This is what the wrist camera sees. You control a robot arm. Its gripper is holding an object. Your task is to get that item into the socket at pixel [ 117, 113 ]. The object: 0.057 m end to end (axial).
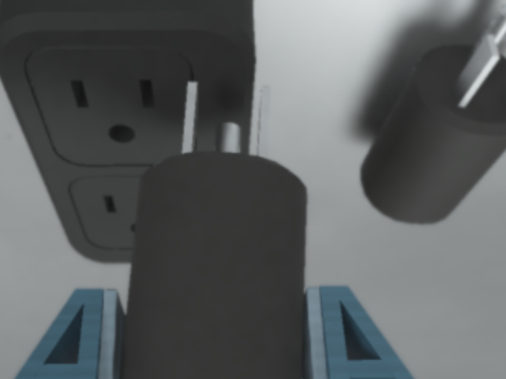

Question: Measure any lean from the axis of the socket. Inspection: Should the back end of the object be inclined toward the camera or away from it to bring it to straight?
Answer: The back end should be inclined 10° toward the camera.
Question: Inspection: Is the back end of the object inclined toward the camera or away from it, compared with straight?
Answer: The back end is inclined 10° away from the camera.
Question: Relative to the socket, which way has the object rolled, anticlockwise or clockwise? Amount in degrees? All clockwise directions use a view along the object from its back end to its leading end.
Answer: 0°
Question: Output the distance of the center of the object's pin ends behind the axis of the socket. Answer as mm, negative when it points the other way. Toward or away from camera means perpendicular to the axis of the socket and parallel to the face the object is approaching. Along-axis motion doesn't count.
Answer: -7
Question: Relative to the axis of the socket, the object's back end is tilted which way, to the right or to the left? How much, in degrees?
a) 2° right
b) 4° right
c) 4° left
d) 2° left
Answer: c
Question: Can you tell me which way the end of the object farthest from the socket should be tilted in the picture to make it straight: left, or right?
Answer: Right
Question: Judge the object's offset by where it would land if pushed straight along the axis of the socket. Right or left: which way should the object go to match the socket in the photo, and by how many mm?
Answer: Left, 21 mm
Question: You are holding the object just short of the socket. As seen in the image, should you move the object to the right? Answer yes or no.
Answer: No
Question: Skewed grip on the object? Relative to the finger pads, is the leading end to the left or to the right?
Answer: right
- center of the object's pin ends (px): (228, 109)
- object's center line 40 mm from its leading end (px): (214, 318)
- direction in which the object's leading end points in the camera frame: [0.06, -0.97, 0.23]
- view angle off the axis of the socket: 48°
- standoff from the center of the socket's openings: 5 mm
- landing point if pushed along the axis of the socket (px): (228, 90)
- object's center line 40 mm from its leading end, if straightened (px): (234, 305)
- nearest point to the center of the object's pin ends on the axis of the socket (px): (116, 132)
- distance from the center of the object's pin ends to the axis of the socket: 22 mm
